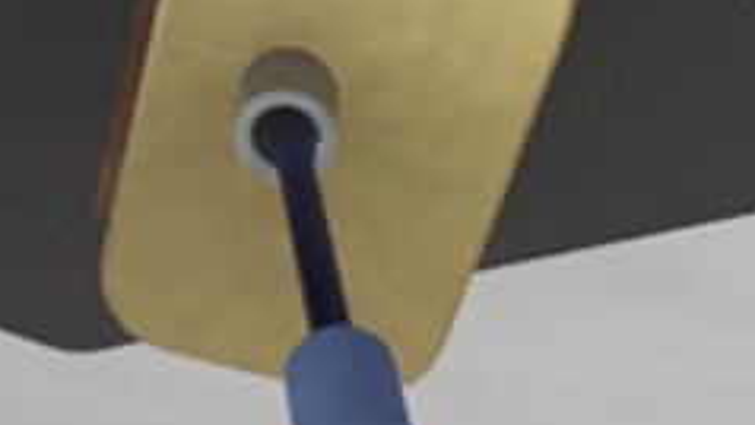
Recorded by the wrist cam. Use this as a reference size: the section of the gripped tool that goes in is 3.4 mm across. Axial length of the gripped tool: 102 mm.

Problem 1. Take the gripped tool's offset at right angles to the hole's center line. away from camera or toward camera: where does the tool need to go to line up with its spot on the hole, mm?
away from camera, 1 mm

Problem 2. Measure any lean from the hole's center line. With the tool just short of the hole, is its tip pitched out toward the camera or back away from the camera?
Back away from the camera

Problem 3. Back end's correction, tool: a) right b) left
b

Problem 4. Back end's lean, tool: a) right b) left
a

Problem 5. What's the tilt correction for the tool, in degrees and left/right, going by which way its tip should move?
7° right
